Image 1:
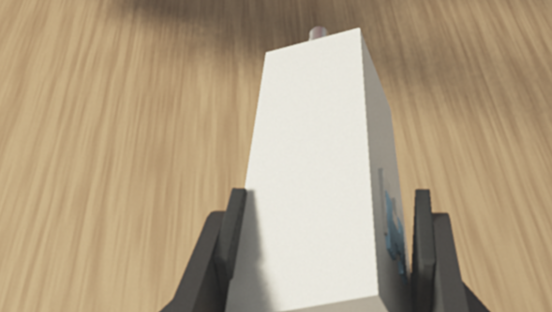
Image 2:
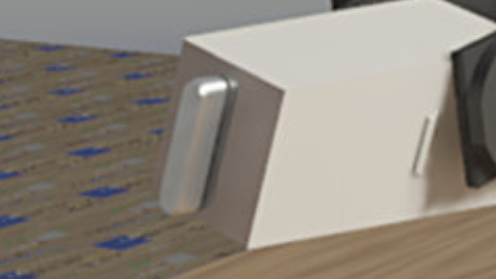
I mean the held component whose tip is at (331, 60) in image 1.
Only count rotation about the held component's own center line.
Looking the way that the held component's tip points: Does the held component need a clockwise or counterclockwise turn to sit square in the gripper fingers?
clockwise

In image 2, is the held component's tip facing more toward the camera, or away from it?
toward
